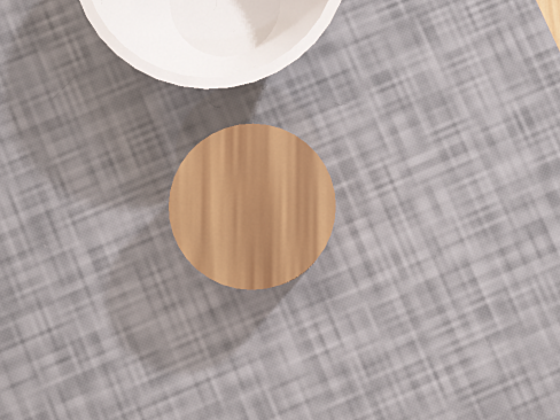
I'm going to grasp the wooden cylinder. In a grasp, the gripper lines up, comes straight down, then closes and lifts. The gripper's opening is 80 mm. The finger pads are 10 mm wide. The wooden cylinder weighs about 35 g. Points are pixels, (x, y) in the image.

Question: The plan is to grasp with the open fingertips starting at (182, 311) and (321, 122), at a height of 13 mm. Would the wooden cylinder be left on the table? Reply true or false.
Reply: false
